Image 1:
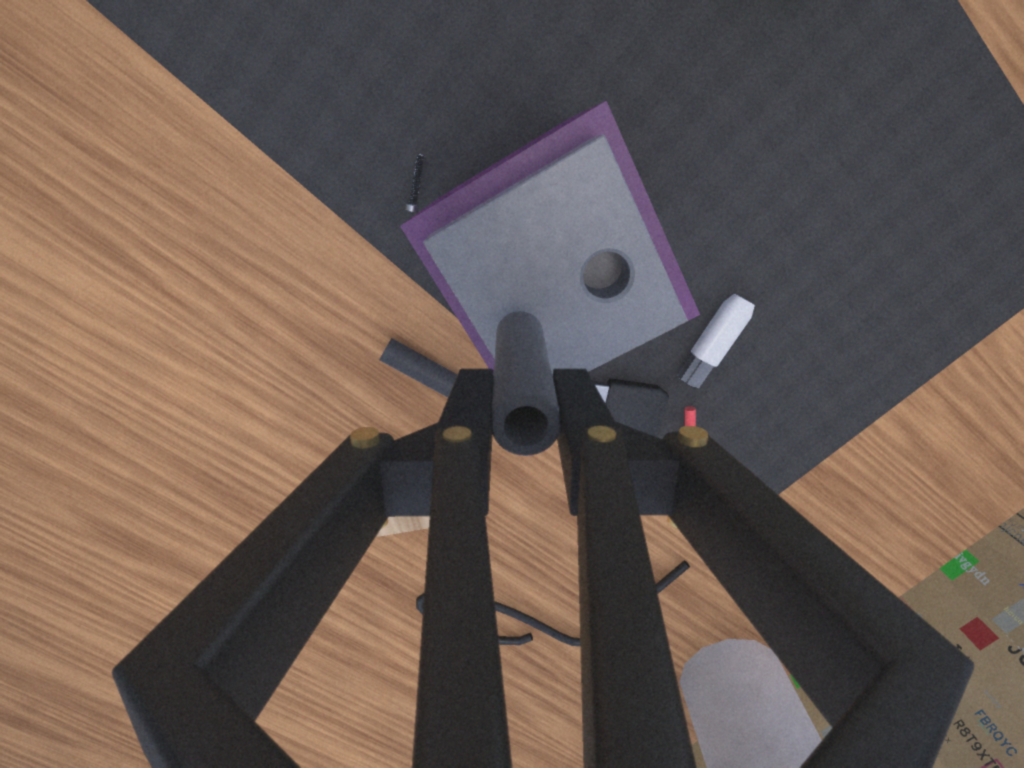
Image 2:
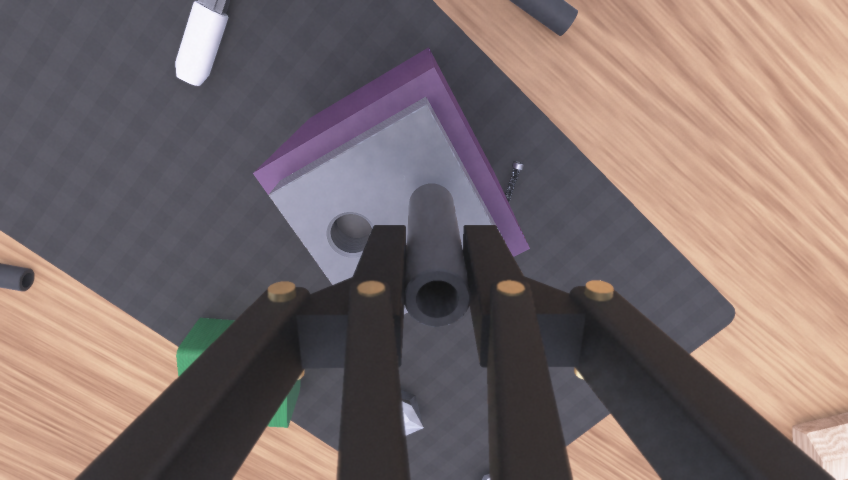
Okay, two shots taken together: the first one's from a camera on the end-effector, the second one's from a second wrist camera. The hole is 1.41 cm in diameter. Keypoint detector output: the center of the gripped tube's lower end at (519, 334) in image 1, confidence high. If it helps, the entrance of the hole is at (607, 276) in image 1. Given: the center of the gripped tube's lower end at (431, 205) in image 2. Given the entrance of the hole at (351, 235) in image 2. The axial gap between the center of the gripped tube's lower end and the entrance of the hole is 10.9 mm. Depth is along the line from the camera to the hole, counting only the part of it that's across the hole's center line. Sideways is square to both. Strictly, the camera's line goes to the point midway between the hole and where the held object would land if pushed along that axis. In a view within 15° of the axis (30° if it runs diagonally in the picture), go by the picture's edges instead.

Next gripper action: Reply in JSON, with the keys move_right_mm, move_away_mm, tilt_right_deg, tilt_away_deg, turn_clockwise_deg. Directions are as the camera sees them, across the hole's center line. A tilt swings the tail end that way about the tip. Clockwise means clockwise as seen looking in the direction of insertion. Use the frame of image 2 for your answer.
{"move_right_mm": -23.6, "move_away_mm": 18.2, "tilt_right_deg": 0, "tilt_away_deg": 0, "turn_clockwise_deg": 0}
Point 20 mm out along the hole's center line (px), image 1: (620, 292)
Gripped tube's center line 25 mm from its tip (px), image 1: (521, 365)
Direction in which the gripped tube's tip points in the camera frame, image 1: [-0.01, -0.40, 0.92]
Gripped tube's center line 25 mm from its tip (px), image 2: (433, 237)
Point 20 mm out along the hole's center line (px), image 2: (343, 261)
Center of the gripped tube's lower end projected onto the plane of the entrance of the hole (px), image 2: (430, 193)
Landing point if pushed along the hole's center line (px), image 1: (518, 323)
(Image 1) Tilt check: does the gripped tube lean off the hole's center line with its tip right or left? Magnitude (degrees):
0°
